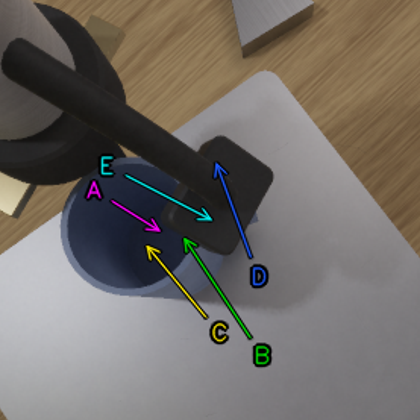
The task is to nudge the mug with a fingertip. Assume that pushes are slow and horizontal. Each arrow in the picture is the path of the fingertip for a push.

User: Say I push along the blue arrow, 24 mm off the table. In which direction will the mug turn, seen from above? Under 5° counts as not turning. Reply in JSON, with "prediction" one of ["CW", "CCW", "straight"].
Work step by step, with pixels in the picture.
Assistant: The push goes from [250, 257] to [216, 164].
In the picture, it goes mostly up.
The center of mass is at [168, 237]. Projected to the push's height, it's at [175, 241].
The push's line passes right of the center of mass.
Pushing up, right of the center of mass, turns it counterclockwise.
Answer: {"prediction": "CCW"}
